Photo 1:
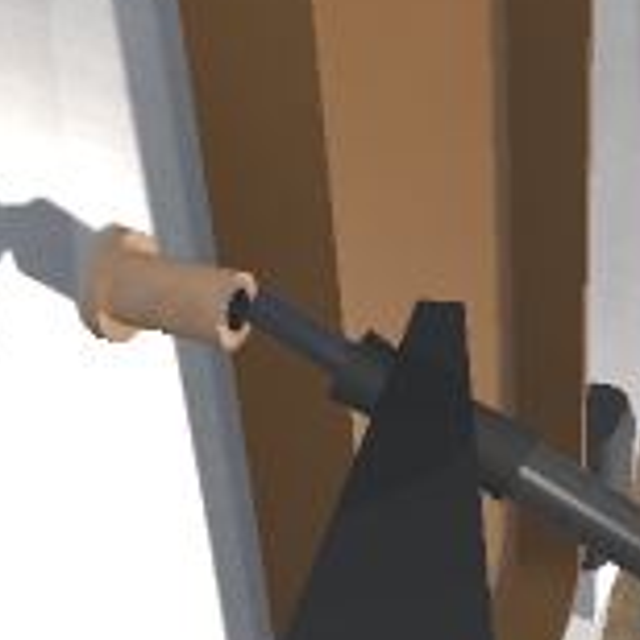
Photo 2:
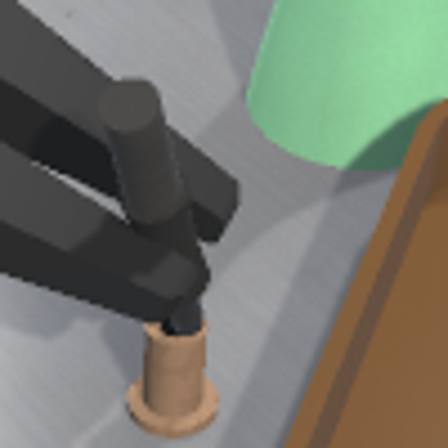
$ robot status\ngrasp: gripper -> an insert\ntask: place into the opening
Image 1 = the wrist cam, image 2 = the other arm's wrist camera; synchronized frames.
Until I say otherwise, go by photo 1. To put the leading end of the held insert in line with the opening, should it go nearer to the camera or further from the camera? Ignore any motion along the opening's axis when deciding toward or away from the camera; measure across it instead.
Nearer

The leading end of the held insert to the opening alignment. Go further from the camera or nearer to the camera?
Nearer

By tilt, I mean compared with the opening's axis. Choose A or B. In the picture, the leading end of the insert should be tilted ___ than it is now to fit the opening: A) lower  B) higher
A

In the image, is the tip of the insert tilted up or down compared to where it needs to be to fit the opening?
up

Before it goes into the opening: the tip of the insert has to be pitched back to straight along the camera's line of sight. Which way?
Away from the lens
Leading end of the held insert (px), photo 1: [253, 303]
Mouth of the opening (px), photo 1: [237, 310]
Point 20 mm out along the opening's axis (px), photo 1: [426, 351]
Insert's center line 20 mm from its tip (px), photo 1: [426, 410]
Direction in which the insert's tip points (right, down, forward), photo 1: [-0.85, -0.52, 0.10]
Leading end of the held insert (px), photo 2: [188, 322]
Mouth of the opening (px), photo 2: [176, 324]
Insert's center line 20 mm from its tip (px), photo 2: [166, 240]
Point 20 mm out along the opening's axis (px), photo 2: [182, 192]
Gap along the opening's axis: 0.9 mm
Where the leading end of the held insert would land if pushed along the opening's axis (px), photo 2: [188, 327]
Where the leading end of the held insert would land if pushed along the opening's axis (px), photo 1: [245, 302]

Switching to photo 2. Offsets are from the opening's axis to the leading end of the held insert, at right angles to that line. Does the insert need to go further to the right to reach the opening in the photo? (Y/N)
N

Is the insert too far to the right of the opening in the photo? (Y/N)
Y
